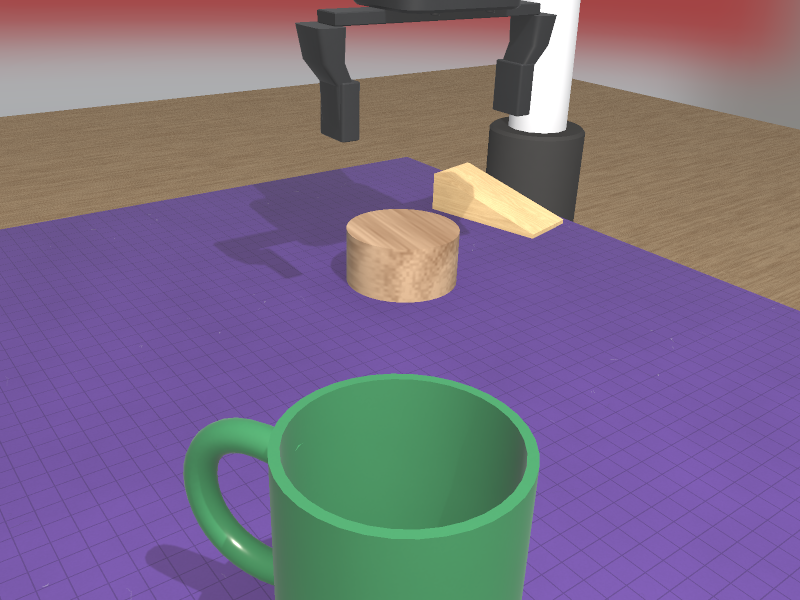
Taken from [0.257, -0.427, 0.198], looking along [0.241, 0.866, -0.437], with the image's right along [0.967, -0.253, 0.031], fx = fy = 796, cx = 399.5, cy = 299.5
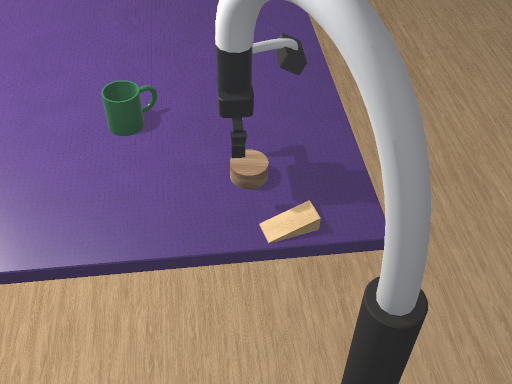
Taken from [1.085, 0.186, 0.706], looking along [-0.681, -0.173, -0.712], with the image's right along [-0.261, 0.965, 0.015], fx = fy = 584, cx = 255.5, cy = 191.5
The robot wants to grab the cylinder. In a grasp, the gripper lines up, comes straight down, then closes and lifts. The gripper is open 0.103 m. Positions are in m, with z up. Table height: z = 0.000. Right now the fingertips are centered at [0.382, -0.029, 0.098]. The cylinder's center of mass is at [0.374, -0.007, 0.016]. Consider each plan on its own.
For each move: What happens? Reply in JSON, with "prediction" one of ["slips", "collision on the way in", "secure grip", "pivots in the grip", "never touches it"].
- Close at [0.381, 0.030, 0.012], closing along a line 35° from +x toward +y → {"prediction": "collision on the way in"}
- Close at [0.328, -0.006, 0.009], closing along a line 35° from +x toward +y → {"prediction": "collision on the way in"}
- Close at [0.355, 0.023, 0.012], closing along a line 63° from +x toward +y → {"prediction": "slips"}
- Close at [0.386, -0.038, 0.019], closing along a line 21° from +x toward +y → {"prediction": "slips"}
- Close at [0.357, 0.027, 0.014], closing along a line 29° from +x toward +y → {"prediction": "slips"}
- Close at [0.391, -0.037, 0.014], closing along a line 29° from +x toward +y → {"prediction": "slips"}
